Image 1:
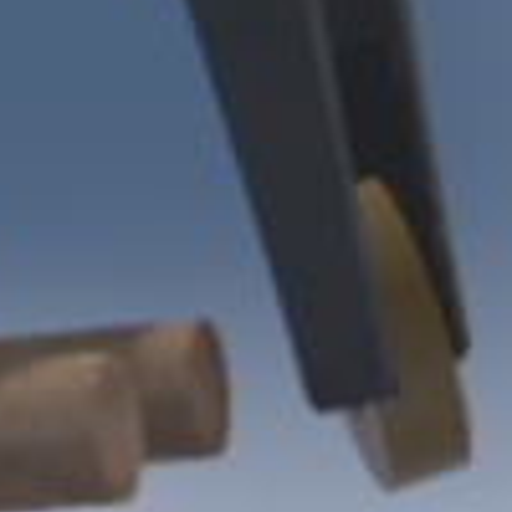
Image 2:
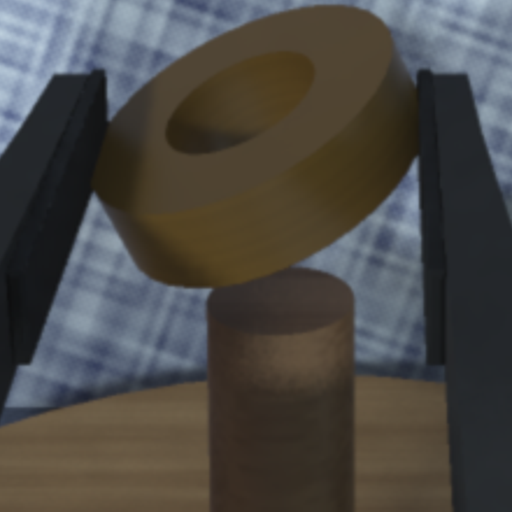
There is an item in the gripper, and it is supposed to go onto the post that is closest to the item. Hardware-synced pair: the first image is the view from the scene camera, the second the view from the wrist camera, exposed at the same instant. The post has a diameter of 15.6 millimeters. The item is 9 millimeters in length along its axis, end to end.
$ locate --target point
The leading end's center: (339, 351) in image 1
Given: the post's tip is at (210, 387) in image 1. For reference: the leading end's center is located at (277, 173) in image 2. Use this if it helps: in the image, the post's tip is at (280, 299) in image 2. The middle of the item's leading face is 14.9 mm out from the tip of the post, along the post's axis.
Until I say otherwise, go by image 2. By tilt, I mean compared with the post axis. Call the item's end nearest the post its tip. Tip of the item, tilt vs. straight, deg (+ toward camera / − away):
-11°
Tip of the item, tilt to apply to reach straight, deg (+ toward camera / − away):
11°
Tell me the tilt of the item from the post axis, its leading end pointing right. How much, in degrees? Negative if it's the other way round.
23
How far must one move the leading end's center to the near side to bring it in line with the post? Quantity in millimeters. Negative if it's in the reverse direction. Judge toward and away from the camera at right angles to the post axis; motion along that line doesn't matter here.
-2.7
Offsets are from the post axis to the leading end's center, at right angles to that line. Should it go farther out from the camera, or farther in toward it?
Farther out from the camera, 2.7 mm.
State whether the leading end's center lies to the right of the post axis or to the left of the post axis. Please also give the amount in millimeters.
Left, 0.2 mm
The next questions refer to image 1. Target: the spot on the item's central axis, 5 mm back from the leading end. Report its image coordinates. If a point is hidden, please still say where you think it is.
(382, 336)
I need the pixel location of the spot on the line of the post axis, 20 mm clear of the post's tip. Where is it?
(386, 371)
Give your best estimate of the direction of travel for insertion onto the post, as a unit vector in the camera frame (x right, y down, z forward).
[-0.97, 0.07, 0.25]
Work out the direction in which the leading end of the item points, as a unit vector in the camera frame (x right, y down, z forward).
[-0.94, 0.33, -0.11]
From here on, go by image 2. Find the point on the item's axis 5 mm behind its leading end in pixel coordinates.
(257, 134)
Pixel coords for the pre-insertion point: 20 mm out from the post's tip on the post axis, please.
(278, 116)
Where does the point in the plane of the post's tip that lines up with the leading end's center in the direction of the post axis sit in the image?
(278, 311)
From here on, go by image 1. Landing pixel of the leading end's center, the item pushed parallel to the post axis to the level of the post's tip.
(207, 363)
